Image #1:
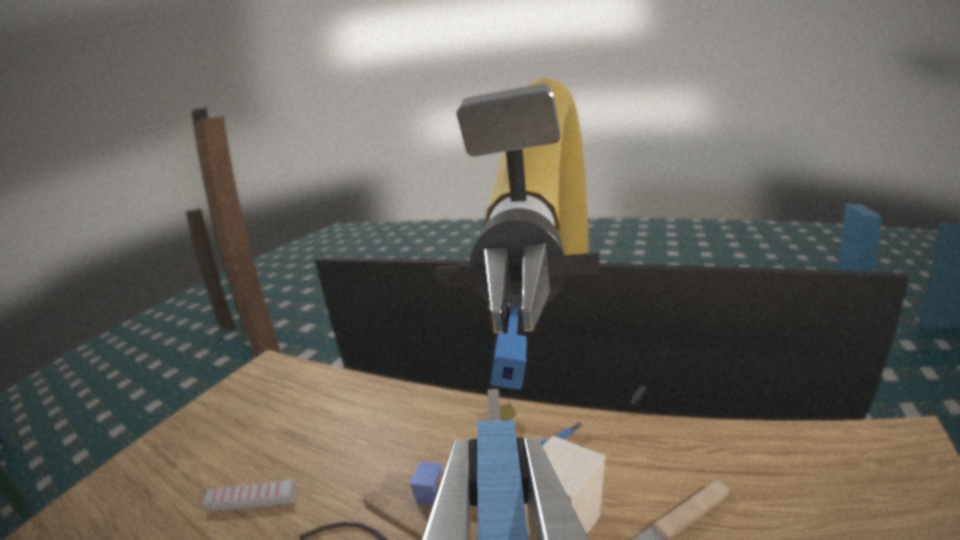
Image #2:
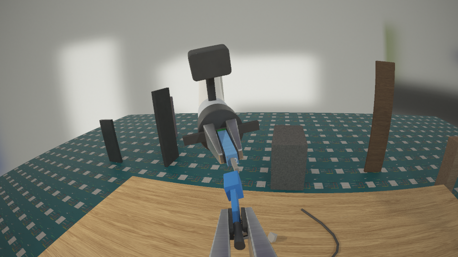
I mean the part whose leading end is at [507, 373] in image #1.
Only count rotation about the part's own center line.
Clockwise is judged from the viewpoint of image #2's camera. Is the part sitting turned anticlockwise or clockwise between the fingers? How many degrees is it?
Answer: 13° anticlockwise

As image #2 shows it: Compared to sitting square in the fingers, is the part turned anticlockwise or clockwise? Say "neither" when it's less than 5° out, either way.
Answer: anticlockwise

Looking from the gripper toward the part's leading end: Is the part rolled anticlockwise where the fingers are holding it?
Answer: yes

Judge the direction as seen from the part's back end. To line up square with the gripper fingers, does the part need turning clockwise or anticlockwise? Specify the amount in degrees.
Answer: 13° clockwise

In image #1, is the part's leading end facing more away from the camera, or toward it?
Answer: toward
